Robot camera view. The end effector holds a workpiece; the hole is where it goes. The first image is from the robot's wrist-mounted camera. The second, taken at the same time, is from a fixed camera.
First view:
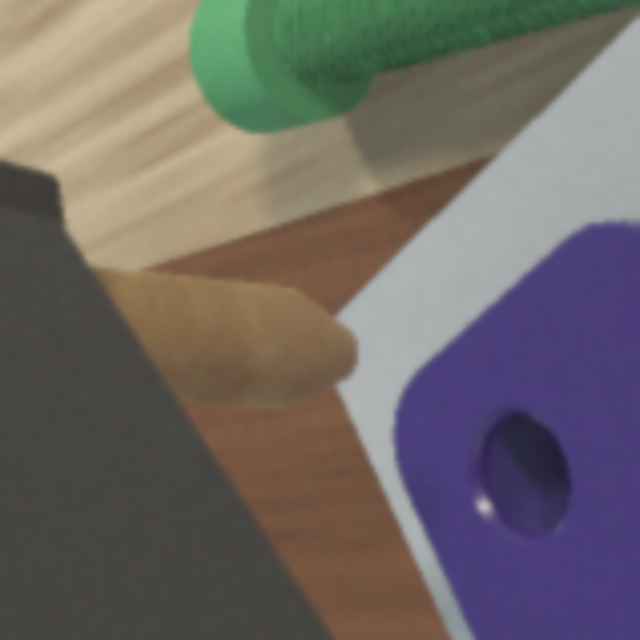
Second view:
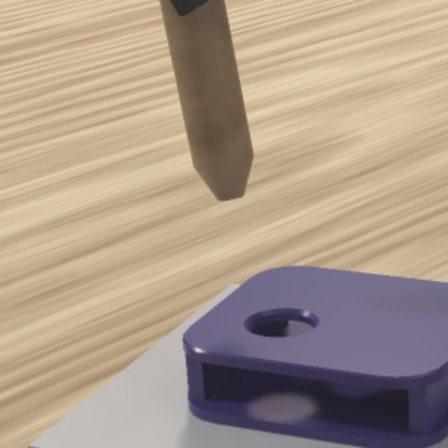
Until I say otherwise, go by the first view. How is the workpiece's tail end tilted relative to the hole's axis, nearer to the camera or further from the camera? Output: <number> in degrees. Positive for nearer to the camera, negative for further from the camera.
-1

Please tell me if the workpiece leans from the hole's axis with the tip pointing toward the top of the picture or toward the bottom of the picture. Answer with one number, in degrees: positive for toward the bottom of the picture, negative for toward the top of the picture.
10

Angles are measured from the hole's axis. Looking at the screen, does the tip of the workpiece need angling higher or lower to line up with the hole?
Higher

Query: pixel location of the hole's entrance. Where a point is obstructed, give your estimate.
(518, 476)

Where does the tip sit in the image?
(342, 353)

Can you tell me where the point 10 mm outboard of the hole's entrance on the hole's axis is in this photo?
(435, 491)

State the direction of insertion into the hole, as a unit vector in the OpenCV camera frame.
[0.89, -0.07, 0.46]

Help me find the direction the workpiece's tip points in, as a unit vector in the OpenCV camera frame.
[0.90, 0.11, 0.42]

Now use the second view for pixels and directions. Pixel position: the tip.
(230, 197)

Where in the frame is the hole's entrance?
(281, 322)

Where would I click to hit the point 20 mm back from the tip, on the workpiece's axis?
(207, 79)

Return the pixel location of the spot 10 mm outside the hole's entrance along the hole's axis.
(278, 267)

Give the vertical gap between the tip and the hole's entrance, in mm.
19.0 mm

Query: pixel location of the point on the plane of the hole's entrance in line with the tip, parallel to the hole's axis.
(237, 301)

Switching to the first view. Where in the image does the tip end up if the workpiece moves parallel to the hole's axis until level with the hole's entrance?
(504, 332)
